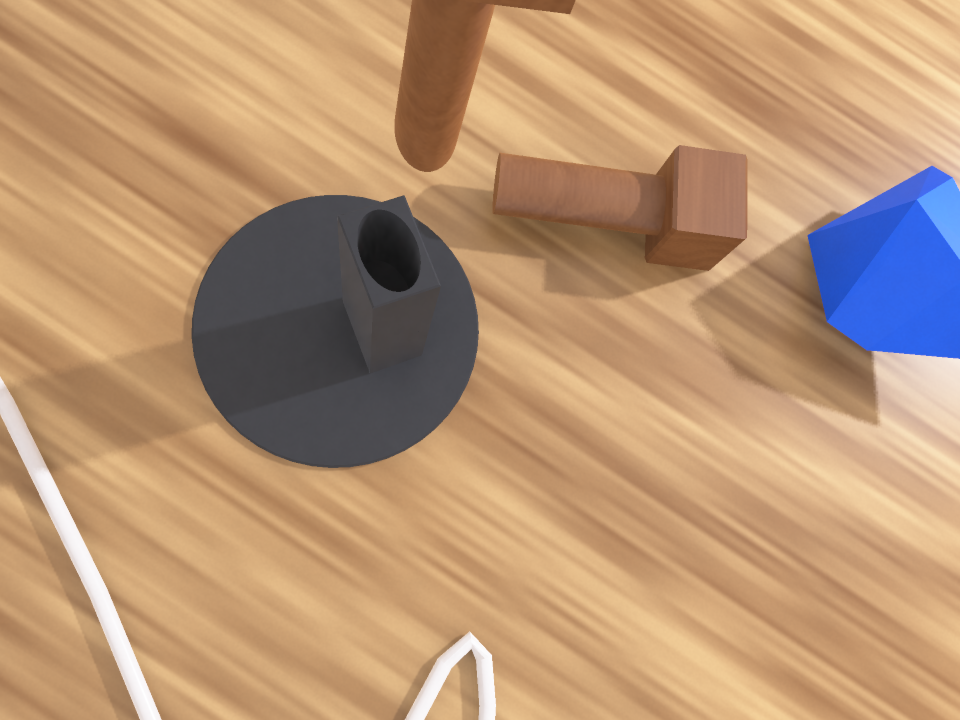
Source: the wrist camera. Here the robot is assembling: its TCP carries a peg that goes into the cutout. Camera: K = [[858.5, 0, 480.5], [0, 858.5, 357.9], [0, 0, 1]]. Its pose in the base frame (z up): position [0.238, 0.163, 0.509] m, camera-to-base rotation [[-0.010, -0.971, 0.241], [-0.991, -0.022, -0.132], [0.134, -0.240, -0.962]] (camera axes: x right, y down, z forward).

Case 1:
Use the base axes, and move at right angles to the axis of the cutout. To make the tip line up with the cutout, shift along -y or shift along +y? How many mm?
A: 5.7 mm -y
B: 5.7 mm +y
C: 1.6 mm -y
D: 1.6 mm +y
B
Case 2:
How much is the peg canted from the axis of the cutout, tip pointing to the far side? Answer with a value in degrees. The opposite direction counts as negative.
-3.6
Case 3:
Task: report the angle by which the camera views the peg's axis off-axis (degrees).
32.9 degrees
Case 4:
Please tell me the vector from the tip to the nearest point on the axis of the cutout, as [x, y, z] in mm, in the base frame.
[-12.5, 5.7, 0.0]
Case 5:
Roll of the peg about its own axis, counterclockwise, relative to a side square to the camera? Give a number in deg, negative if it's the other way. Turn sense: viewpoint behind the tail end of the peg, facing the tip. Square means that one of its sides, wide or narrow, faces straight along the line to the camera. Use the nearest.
+9.1
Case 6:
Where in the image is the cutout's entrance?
(388, 250)
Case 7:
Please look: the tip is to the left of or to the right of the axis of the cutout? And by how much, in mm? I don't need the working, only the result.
right, 4.5 mm
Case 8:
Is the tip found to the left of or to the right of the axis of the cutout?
right
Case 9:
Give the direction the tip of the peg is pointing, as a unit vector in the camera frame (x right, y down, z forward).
[-0.18, 0.30, 0.94]
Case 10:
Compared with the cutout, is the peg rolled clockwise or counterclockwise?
clockwise
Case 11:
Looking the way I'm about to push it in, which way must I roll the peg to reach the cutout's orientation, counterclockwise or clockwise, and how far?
Counterclockwise, 22.5°.
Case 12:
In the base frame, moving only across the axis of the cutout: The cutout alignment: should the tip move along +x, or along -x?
-x
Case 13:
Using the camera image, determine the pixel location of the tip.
(426, 127)
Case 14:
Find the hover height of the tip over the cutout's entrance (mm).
30.9 mm
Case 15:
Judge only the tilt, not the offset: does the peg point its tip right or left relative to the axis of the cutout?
left
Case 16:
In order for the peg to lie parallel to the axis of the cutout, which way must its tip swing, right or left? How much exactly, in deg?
right, 2.1 degrees
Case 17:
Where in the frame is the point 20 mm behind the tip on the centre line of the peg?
(440, 59)
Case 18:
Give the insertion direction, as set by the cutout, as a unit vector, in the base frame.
[0.00, 0.00, -1.00]
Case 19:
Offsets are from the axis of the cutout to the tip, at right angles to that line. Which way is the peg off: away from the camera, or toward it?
away
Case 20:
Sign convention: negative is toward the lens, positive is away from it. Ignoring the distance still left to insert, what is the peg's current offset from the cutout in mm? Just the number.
13.0
